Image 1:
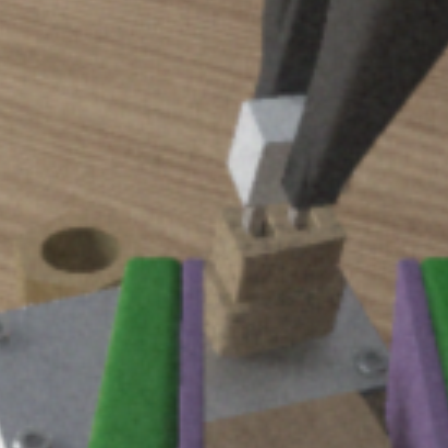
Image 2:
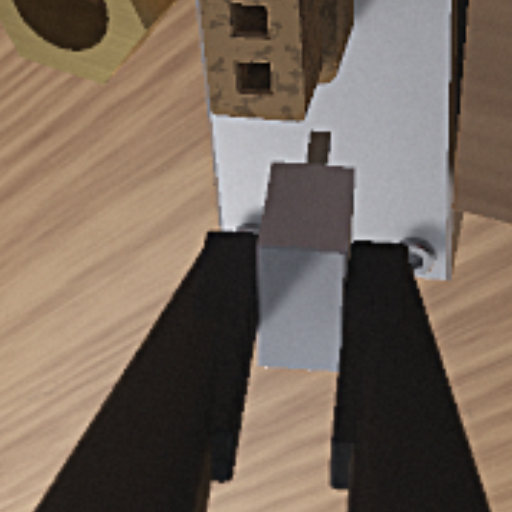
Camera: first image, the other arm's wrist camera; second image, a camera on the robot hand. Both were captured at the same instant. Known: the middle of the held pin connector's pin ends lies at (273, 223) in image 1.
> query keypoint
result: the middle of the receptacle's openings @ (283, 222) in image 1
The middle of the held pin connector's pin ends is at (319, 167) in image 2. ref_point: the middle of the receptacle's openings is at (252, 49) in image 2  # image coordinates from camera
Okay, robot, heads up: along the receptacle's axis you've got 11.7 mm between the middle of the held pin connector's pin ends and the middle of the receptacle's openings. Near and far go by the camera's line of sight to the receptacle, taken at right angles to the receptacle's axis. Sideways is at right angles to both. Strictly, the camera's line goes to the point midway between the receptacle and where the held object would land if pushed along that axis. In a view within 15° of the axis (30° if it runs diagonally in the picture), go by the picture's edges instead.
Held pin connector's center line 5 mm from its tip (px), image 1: (279, 203)
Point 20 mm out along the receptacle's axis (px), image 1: (301, 136)
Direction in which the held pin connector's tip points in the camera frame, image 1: [-0.16, 0.69, 0.71]
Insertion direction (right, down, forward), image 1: [-0.12, 0.77, 0.63]
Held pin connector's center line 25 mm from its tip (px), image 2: (300, 309)
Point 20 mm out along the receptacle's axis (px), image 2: (212, 144)
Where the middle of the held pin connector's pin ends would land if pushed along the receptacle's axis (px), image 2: (337, 112)
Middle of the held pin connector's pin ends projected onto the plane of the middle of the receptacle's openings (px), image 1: (263, 272)
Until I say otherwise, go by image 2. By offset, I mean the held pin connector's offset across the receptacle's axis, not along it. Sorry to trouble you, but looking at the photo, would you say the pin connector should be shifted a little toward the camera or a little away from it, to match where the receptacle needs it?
toward
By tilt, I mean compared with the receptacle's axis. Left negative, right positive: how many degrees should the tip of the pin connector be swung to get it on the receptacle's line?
6°
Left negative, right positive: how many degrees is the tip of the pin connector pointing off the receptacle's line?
-6°
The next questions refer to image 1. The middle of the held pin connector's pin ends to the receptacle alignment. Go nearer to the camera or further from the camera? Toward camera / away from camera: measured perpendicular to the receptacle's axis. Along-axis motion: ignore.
Further
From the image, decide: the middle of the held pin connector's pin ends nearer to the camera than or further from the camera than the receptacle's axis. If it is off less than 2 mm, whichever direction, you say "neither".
Nearer
